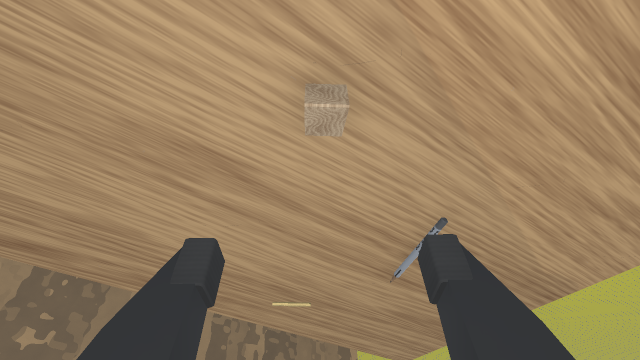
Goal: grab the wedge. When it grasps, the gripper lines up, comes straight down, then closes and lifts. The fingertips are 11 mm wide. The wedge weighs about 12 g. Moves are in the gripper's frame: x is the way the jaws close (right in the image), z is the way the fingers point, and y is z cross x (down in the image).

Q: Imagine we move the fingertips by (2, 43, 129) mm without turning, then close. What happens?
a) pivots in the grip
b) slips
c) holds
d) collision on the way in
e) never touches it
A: e

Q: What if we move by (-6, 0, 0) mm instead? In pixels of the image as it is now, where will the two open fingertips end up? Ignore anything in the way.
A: (202, 250) and (401, 247)

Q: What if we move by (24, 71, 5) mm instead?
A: (305, 326) and (437, 324)

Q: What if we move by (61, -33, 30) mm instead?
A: (409, 108) and (608, 105)

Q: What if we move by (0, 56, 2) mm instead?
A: (250, 319) and (393, 317)
